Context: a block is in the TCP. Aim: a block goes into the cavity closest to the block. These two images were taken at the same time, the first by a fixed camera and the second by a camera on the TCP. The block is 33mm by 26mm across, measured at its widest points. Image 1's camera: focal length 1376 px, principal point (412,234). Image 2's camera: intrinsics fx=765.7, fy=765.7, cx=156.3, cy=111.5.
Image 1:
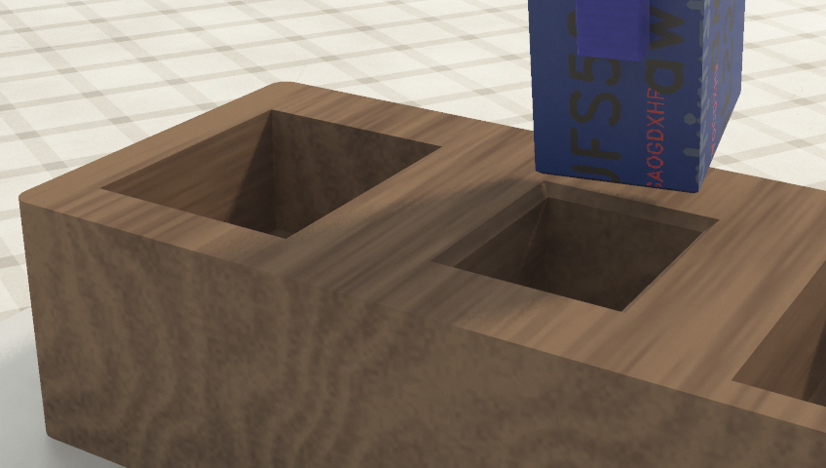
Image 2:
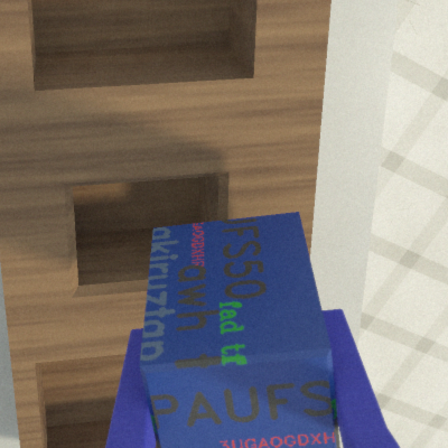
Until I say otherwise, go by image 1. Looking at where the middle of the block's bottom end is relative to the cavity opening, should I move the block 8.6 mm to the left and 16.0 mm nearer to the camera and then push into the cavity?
Not yet. Tilt the block's back end 4 degrees to the right and 10 degrees further from the camera, pivoting on its leading end. Turn it 9 degrees clockwise, as seen from its back end. Then make that move, and push it straight in.
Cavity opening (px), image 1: (580,239)
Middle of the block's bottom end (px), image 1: (641,135)
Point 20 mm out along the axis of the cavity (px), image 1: (587,120)
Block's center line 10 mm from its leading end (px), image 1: (641,81)
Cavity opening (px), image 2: (148,236)
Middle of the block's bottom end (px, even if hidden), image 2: (232,265)
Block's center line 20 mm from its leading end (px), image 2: (236,320)
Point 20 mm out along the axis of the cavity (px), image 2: (160,284)
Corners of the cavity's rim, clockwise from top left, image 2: (72,190), (220,179), (218,277), (78,290)
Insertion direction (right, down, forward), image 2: [-0.14, -0.39, 0.91]
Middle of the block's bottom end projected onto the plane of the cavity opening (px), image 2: (221,236)
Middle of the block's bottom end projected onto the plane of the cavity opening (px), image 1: (636,204)
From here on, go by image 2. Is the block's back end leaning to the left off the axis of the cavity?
Yes
